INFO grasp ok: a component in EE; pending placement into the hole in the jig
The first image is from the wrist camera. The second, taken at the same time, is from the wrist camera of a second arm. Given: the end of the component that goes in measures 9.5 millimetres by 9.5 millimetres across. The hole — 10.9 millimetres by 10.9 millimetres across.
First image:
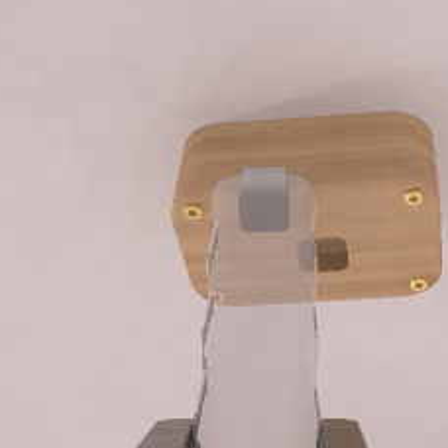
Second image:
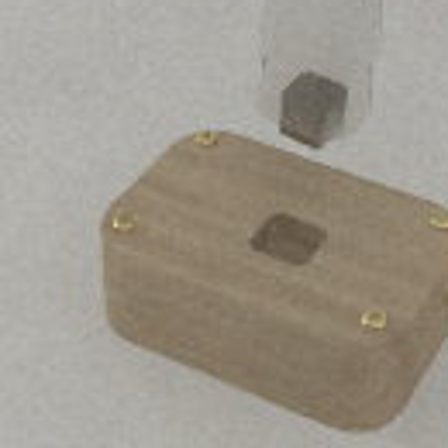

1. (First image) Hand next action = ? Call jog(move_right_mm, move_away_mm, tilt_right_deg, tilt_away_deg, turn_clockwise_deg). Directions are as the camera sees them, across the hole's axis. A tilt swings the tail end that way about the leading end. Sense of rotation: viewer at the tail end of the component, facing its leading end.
jog(12.8, 23.9, -3, -2, -5)
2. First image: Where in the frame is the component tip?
(265, 183)
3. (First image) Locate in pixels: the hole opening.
(322, 255)
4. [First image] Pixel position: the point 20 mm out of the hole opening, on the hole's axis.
(321, 328)
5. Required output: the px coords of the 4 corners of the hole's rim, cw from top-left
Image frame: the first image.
(295, 239), (345, 236), (349, 270), (301, 273)
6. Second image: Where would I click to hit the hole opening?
(288, 239)
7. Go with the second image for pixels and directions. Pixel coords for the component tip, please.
(311, 129)
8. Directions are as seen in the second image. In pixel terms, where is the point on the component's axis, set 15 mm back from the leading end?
(317, 63)
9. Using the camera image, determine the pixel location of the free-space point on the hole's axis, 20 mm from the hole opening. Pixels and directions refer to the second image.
(294, 143)
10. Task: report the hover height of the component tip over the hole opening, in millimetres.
3 mm
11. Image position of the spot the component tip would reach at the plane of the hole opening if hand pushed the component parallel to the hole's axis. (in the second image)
(310, 143)
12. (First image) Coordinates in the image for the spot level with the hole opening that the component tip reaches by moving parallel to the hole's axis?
(266, 172)
